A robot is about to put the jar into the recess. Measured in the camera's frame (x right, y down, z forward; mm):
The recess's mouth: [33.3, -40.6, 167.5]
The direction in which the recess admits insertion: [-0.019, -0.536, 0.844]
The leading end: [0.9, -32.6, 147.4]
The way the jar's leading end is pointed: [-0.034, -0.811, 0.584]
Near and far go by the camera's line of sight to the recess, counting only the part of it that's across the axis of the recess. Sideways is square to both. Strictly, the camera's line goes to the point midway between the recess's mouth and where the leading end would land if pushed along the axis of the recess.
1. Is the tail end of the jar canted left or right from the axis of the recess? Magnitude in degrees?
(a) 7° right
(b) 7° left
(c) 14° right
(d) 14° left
b
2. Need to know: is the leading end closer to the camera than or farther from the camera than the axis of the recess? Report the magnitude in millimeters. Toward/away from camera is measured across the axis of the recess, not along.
15.2 mm closer
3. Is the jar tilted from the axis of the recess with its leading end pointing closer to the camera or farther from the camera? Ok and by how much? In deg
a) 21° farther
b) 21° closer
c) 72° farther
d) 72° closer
b
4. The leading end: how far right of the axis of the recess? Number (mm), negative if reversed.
-29.3
